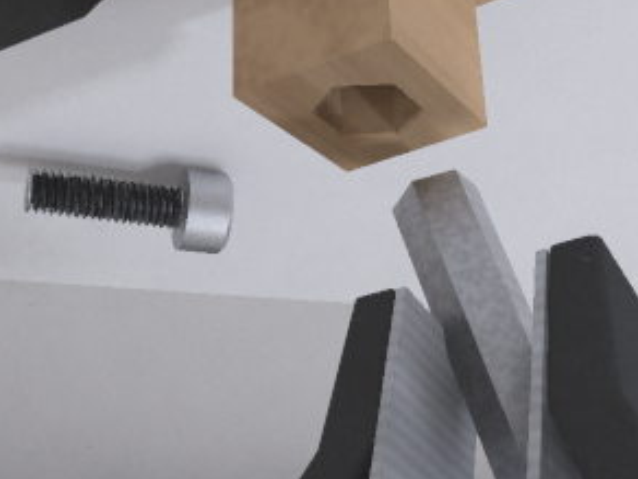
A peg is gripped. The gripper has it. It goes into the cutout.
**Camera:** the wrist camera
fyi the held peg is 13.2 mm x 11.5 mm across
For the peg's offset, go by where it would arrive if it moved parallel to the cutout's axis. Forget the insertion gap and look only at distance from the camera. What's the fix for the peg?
Move it toward the camera.

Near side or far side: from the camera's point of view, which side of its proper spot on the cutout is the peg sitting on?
Far side

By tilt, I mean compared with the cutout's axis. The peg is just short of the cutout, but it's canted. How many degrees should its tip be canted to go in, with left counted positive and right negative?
-15°

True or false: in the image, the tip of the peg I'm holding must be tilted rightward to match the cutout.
True

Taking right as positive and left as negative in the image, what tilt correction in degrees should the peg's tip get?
15°

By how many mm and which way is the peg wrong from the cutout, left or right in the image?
9 mm right

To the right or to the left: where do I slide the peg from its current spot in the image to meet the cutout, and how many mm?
To the left, 9 mm

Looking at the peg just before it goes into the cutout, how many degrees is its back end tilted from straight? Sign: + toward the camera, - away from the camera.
+9°

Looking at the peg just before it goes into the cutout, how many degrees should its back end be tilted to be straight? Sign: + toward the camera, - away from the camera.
-9°
